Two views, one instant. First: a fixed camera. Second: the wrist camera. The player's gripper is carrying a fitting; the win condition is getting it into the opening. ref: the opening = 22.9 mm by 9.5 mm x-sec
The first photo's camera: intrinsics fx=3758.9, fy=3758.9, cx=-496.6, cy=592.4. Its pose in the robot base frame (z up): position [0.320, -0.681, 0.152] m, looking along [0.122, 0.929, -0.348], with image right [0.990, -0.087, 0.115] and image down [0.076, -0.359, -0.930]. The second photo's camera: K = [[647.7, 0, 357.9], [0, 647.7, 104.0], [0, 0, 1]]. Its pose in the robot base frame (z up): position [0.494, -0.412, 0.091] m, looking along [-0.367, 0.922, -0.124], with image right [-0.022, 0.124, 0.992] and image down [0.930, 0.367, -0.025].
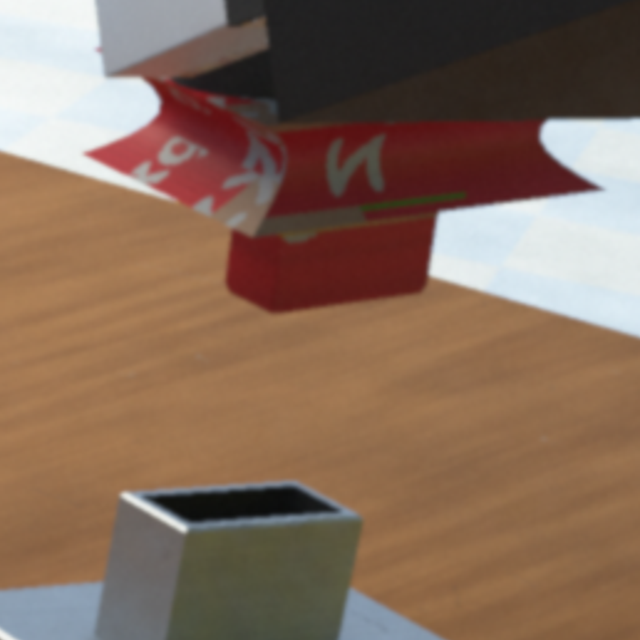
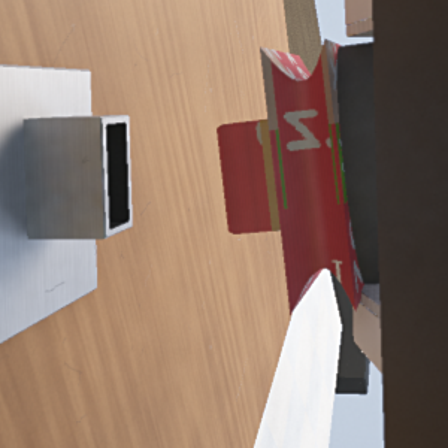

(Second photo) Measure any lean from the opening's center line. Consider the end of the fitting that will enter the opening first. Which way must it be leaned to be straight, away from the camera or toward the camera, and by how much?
Toward the camera, 1.6°
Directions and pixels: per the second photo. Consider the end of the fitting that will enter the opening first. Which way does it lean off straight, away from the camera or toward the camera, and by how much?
Away from the camera, 1.6°
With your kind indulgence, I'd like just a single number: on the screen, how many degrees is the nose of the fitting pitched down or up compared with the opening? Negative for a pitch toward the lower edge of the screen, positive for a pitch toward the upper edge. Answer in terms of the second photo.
-4.8°
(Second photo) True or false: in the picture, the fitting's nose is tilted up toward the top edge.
False
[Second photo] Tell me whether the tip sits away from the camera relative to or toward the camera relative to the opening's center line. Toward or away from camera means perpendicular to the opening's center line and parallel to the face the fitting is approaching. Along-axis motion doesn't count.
Toward
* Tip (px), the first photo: (325, 292)
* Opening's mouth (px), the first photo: (242, 503)
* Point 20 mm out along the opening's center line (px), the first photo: (274, 339)
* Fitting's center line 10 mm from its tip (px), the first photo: (337, 206)
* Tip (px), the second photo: (229, 177)
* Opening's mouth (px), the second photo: (118, 174)
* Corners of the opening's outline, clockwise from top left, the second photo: (105, 123), (126, 121), (129, 221), (109, 230)
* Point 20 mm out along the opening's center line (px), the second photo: (205, 173)
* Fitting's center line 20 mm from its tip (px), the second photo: (324, 168)
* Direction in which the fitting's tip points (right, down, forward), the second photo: [-0.98, 0.11, 0.14]
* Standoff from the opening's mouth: 28 mm
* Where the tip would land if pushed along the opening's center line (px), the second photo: (102, 178)
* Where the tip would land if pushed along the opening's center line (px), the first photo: (279, 523)
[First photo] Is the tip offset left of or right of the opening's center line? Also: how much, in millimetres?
Right, 4 mm
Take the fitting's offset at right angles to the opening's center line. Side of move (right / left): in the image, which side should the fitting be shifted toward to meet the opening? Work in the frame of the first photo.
Left
